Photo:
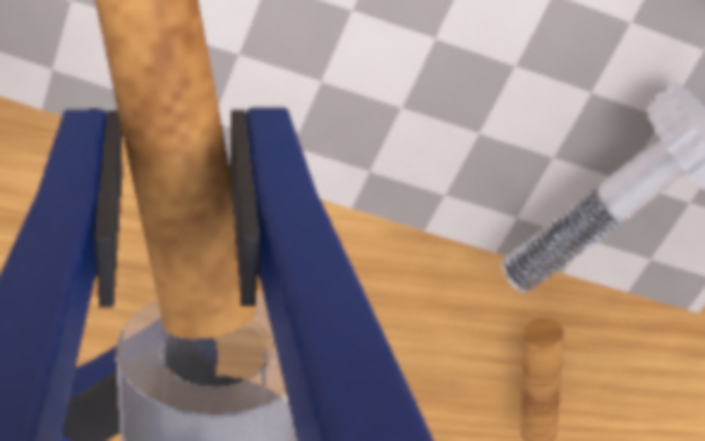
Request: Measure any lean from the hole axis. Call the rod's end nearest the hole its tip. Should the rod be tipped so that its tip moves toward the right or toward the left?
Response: Its tip should move toward the left.
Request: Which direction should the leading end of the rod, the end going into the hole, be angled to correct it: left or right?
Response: left
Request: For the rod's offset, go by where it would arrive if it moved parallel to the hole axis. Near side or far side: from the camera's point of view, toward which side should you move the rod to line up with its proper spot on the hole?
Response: Near side
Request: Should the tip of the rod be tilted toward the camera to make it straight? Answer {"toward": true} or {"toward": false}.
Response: {"toward": false}
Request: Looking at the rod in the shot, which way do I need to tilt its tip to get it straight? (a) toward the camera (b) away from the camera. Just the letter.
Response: b
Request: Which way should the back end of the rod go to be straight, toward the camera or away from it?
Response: Toward the camera, by 14°.
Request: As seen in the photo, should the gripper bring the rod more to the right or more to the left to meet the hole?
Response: It should bring it more to the right.
